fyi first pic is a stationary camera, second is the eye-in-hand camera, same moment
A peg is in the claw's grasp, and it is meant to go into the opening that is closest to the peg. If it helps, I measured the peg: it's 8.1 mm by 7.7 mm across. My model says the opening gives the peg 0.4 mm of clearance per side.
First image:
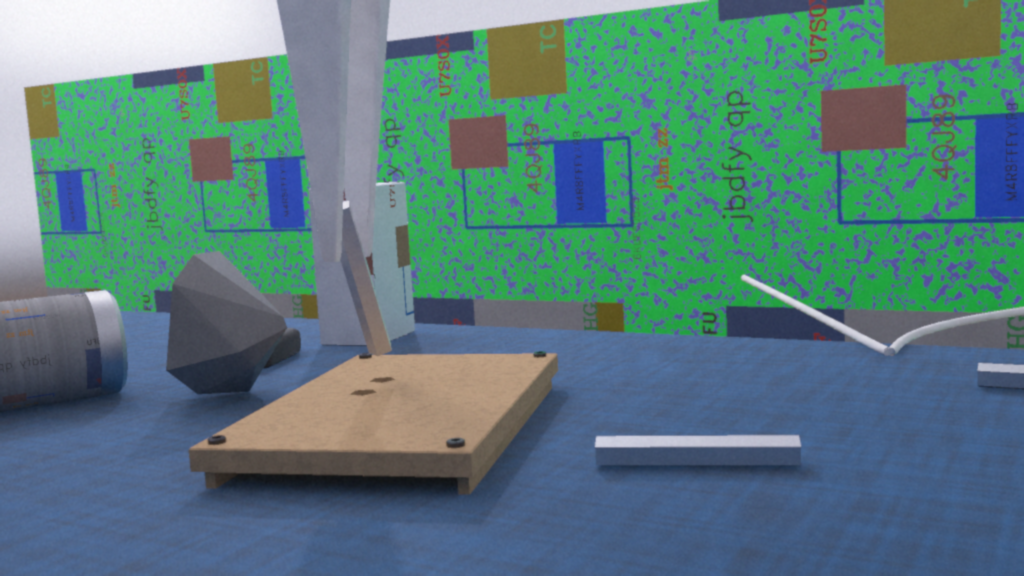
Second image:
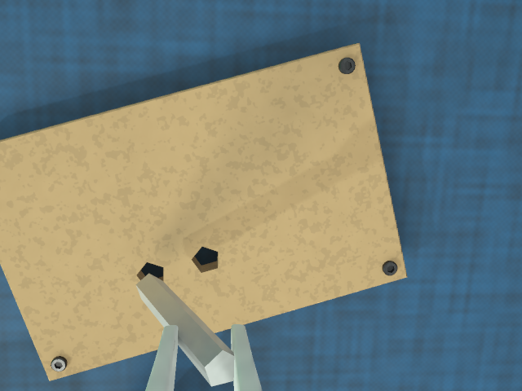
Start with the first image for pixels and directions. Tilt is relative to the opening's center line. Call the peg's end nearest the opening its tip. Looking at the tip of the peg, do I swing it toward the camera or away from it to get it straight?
Toward
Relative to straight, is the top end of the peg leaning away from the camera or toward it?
It leans 19 degrees toward the camera.
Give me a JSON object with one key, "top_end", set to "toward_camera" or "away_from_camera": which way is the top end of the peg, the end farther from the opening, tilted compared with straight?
{"top_end": "toward_camera"}
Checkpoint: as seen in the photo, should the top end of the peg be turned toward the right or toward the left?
right
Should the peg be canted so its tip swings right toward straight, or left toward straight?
Left
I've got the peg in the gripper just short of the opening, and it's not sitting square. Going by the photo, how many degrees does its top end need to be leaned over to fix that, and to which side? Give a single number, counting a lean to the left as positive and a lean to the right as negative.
-11°
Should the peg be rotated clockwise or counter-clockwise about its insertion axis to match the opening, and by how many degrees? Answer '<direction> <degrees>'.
counter-clockwise 17
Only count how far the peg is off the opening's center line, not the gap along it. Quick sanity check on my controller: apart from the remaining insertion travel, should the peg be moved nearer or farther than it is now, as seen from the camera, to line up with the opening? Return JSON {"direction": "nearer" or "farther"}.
{"direction": "farther"}
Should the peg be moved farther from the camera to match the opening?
Yes
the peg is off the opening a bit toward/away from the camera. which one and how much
toward, 1 mm
